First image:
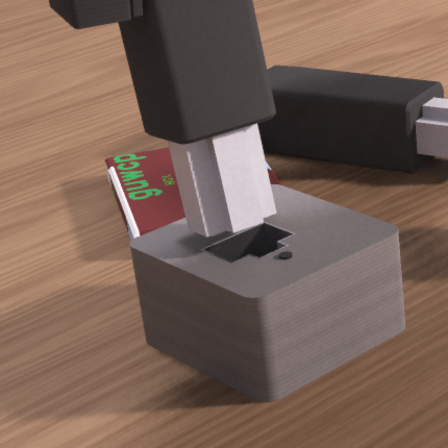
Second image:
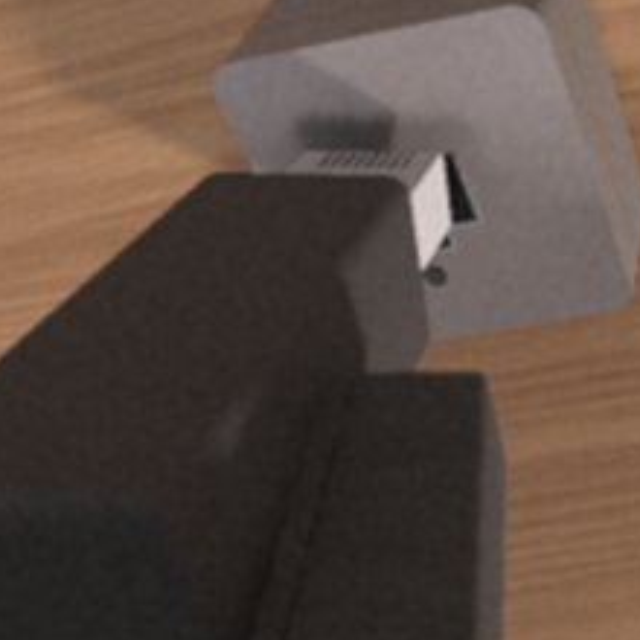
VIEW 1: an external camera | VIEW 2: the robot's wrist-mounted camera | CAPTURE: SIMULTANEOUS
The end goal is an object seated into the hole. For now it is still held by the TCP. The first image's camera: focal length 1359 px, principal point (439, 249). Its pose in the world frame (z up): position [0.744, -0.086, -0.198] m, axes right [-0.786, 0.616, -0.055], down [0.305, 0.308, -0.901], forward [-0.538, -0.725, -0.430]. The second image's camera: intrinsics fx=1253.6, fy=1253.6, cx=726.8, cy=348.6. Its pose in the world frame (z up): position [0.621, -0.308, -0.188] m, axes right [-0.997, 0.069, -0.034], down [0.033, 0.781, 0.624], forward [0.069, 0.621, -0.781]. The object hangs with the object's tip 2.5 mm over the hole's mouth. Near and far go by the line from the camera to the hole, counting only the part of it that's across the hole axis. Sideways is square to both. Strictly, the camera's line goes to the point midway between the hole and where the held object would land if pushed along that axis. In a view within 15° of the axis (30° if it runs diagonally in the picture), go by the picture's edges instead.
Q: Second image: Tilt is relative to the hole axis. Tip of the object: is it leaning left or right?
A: Right.
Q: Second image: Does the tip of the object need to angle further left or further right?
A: Further left
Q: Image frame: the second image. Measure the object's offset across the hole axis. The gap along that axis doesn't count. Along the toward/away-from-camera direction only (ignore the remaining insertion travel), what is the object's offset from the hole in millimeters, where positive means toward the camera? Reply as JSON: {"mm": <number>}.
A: {"mm": 1.9}
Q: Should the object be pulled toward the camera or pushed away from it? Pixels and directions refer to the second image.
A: pushed
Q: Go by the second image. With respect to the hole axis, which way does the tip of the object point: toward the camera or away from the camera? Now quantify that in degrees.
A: 7° away
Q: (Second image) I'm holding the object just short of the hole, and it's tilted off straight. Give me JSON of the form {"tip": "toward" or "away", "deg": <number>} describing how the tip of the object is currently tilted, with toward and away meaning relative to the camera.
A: {"tip": "away", "deg": 7}
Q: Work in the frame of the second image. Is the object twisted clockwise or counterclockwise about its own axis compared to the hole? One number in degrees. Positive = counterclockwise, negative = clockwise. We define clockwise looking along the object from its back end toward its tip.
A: -12
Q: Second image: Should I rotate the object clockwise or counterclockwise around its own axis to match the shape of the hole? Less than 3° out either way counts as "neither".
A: Counterclockwise
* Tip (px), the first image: (233, 223)
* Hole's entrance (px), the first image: (248, 242)
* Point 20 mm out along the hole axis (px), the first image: (232, 115)
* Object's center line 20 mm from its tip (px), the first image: (203, 93)
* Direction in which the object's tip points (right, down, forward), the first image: [0.17, 0.93, 0.32]
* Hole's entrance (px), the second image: (403, 199)
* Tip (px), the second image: (380, 187)
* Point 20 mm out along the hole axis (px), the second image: (341, 338)
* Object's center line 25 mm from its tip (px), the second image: (271, 325)
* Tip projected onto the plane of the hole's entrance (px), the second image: (387, 172)
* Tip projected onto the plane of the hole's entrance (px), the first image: (235, 237)
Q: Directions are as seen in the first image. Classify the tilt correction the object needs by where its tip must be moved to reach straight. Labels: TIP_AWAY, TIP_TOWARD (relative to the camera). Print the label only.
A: TIP_AWAY
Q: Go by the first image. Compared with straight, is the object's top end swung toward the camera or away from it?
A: The top end is swung away from the camera.
